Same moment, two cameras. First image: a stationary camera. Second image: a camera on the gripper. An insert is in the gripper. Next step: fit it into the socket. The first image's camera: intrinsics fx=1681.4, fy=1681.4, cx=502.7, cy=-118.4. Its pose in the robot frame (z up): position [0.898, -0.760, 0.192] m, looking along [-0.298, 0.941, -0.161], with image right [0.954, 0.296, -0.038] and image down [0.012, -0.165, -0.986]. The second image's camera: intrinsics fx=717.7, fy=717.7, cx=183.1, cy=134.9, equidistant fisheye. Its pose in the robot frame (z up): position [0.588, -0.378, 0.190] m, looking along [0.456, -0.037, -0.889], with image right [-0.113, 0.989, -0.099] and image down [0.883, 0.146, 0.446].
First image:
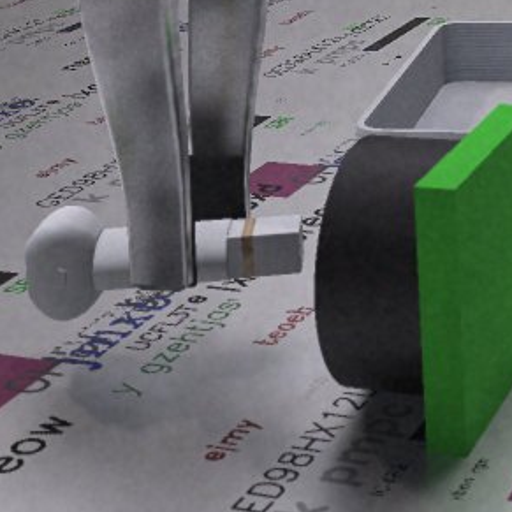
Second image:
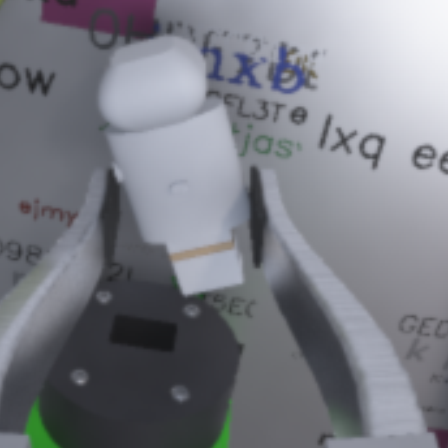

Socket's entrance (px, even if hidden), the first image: (366, 279)
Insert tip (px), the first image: (301, 243)
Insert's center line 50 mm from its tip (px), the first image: (111, 258)
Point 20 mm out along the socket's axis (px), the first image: (293, 272)
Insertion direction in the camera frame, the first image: [0.95, 0.01, -0.30]
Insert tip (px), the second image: (213, 278)
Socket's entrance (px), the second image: (143, 332)
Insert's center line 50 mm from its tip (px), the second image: (165, 123)
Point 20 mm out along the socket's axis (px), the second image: (149, 283)
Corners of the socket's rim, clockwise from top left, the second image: (115, 313), (178, 323), (173, 353), (107, 342)
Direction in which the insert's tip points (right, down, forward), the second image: [0.26, 0.88, 0.39]
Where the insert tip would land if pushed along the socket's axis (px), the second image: (201, 342)
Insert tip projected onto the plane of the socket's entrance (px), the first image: (392, 250)
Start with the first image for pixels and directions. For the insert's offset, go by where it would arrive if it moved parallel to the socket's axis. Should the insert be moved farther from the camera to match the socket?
No
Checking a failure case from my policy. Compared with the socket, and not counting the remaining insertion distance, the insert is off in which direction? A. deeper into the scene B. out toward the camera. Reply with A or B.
A
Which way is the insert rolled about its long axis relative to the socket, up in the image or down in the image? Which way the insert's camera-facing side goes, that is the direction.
Up
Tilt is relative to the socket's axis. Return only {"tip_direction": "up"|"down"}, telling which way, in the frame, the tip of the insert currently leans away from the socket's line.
{"tip_direction": "up"}
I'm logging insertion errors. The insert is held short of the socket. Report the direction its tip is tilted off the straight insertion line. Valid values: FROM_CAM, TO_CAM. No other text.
FROM_CAM
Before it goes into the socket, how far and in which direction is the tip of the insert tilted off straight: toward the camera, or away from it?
19.9° away from the camera
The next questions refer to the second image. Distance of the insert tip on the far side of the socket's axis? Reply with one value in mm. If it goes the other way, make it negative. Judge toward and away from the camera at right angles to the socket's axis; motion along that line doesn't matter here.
-0.6
